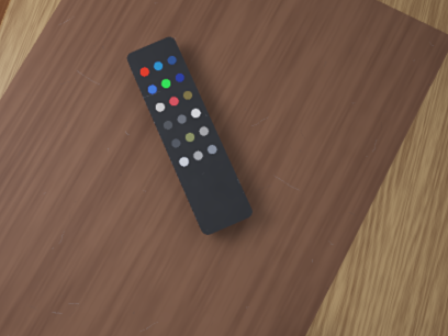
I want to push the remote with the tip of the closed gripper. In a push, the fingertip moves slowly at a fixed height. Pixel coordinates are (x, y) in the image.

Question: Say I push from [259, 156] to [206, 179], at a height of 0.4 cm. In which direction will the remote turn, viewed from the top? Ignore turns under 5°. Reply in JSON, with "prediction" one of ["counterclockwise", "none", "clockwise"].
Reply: {"prediction": "clockwise"}
